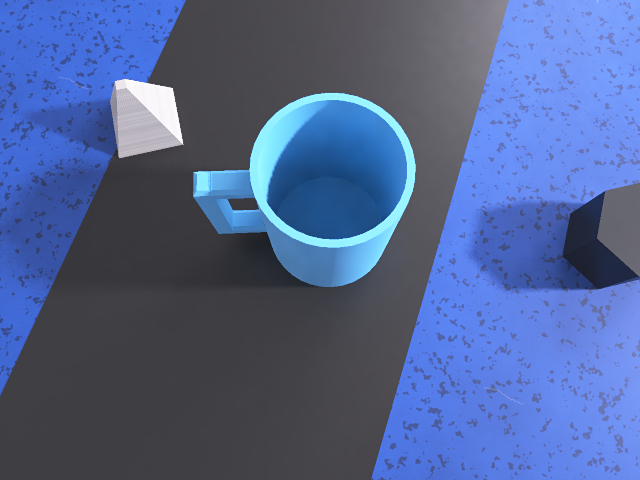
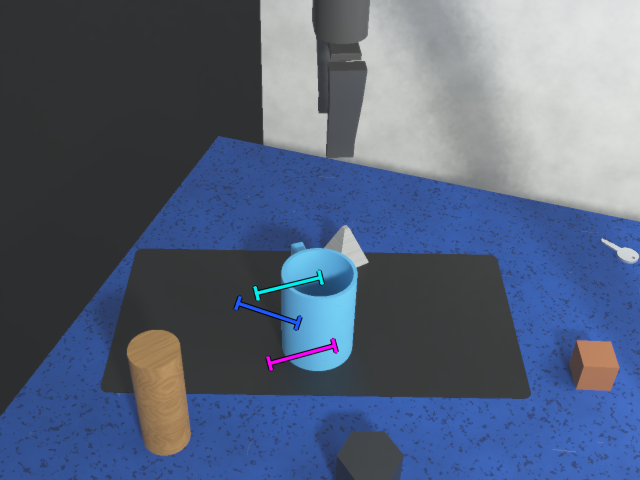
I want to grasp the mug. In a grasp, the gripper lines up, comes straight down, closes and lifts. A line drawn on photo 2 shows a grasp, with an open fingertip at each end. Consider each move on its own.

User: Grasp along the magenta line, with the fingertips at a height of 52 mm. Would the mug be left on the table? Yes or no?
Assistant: Yes

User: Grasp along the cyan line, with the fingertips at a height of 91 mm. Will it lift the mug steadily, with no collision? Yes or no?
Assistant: Yes
